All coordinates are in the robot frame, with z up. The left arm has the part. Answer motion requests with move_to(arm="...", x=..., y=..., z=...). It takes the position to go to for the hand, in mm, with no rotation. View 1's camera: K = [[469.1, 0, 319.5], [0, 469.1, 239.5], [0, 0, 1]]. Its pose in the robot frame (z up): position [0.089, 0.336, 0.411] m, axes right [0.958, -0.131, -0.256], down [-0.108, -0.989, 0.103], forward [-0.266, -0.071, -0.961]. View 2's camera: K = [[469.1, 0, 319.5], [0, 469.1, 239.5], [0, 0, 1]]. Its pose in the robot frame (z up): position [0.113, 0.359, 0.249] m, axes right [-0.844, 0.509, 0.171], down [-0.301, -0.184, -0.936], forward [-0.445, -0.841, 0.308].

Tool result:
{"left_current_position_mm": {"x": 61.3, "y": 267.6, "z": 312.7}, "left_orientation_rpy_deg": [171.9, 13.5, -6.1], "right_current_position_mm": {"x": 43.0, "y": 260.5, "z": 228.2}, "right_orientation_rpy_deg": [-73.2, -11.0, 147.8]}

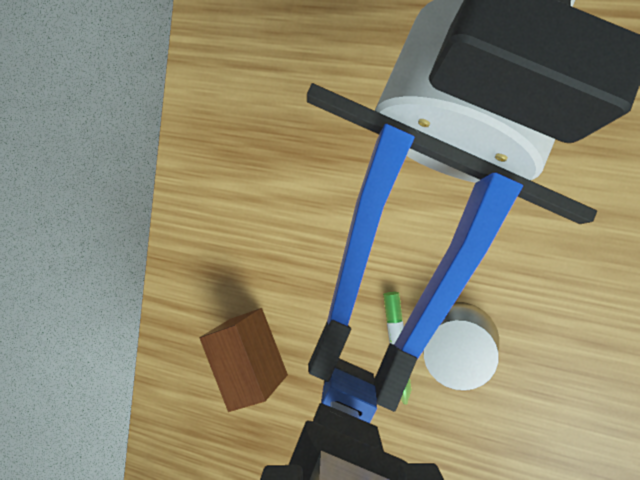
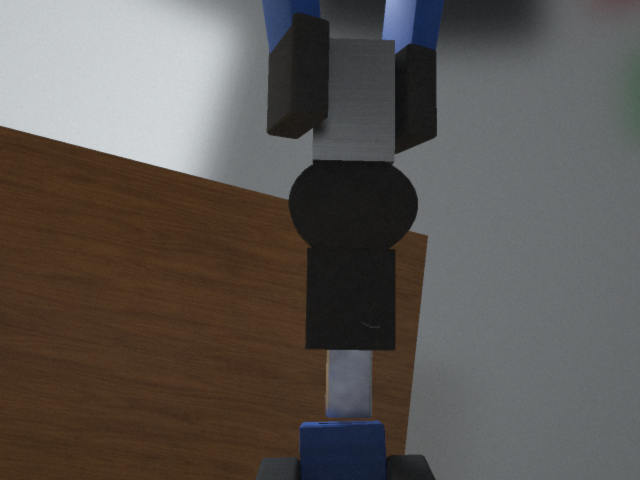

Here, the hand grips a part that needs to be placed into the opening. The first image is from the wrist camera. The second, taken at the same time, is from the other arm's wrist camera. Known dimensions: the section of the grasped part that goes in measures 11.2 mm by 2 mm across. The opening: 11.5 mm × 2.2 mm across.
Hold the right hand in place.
move_to(arm="right", x=43.0, y=260.5, z=228.2)

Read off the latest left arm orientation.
[171.9, 13.5, -6.1]
